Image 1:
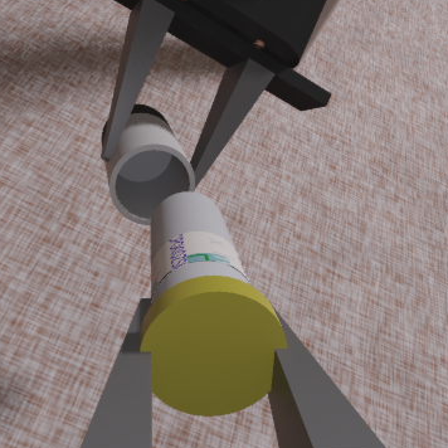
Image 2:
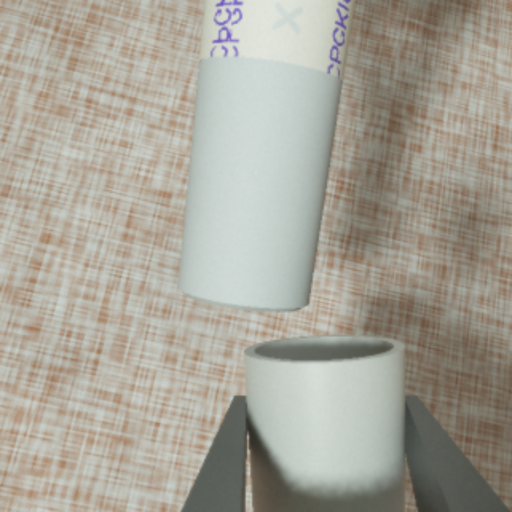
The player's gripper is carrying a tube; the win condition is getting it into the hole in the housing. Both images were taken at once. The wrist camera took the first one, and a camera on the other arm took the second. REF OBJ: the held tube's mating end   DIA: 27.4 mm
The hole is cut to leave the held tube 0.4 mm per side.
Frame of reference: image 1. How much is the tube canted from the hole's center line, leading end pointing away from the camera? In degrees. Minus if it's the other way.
+10

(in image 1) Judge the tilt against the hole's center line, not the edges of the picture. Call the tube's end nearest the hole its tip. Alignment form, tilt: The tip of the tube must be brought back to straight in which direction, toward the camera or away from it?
The tip must be brought back 10° toward the camera.

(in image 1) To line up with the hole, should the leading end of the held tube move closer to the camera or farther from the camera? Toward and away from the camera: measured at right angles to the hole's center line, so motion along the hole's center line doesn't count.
Closer
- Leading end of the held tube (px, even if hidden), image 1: [186, 226]
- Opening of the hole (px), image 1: [152, 186]
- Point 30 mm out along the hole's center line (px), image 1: [165, 222]
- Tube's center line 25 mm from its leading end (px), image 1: [191, 251]
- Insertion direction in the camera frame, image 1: [-0.16, -0.55, 0.82]
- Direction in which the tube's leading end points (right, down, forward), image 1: [-0.04, -0.43, 0.90]
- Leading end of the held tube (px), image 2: [243, 299]
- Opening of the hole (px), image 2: [323, 347]
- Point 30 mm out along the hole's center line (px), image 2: [318, 194]
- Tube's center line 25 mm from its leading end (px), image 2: [258, 174]
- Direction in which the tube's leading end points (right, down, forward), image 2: [-0.13, 0.95, 0.28]
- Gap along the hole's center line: 10.0 mm
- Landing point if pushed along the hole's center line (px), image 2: [246, 346]
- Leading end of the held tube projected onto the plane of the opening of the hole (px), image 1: [181, 214]

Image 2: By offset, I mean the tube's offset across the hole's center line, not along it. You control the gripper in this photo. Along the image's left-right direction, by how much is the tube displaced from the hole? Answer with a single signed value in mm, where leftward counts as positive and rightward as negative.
+16.0 mm

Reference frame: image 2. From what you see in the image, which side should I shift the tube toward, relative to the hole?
The right

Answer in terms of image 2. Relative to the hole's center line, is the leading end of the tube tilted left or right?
Left

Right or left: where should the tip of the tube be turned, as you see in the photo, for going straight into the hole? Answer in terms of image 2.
right
